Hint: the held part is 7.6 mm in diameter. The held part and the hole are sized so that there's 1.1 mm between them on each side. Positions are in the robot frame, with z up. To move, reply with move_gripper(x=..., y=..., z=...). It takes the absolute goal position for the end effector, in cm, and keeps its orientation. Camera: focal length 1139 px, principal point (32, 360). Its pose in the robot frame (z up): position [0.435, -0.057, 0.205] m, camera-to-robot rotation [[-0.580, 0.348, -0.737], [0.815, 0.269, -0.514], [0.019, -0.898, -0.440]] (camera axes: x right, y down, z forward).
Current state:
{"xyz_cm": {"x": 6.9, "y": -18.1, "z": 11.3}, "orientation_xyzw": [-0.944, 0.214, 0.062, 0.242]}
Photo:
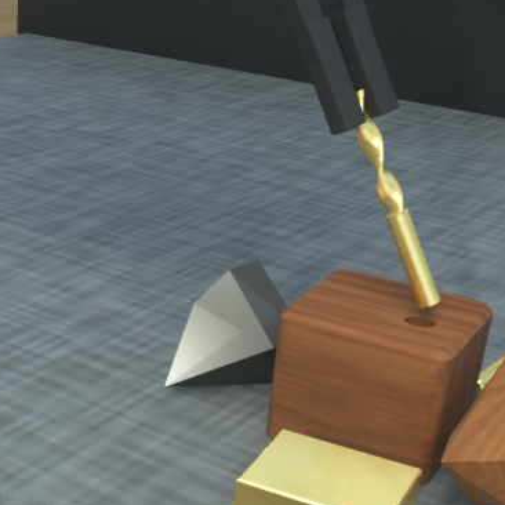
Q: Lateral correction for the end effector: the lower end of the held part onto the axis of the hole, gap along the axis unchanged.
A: move_gripper(x=7.2, y=-18.3, z=11.3)
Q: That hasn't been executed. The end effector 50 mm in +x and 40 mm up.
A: move_gripper(x=11.9, y=-18.1, z=15.3)
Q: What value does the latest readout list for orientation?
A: [-0.944, 0.214, 0.062, 0.242]
